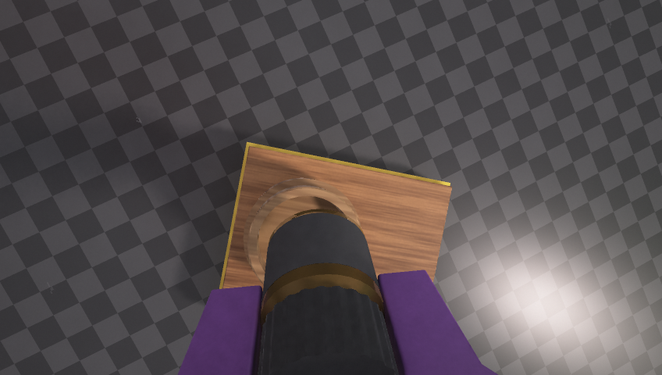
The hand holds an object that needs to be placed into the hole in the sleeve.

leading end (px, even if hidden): [317, 244]
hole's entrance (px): [306, 244]
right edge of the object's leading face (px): [356, 244]
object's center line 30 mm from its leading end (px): [326, 362]
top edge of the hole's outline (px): [306, 195]
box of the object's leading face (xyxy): [277, 211, 356, 274]
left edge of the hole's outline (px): [256, 246]
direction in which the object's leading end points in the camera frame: [-0.08, -0.49, 0.87]
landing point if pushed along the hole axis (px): [311, 233]
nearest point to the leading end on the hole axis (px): [311, 258]

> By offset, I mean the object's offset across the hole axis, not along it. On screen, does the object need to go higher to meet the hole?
No

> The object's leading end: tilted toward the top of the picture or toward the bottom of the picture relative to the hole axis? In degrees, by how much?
up, 27.1 degrees

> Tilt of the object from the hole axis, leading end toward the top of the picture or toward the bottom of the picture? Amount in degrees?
up, 27.1 degrees

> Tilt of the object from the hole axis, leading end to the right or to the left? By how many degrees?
right, 2.5 degrees

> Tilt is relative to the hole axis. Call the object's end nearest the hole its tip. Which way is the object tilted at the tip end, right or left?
Right
